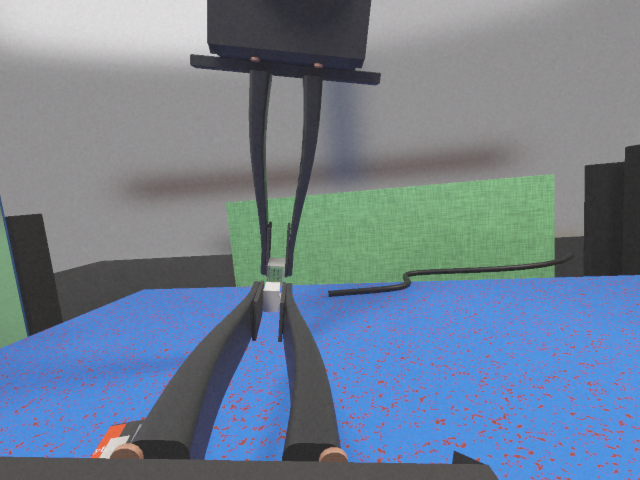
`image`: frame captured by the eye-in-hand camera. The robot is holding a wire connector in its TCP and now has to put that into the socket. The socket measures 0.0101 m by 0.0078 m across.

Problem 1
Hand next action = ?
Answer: It's lined up and straight, so slide it straight in.

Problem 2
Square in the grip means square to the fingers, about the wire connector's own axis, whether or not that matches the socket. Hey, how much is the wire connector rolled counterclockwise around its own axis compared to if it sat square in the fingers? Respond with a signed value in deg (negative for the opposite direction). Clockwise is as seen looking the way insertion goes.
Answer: 1

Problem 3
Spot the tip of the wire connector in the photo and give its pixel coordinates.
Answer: (272, 290)

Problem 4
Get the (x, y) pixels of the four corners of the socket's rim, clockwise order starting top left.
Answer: (269, 267), (282, 268), (281, 284), (268, 283)

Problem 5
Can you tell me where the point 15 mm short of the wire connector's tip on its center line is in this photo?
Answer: (271, 301)

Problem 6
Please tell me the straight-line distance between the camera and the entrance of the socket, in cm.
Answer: 23.2 cm

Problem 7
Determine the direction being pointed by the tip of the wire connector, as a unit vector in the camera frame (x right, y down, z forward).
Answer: [-0.06, -0.22, 0.97]

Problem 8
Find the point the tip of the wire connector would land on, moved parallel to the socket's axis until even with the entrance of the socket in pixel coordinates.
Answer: (275, 275)
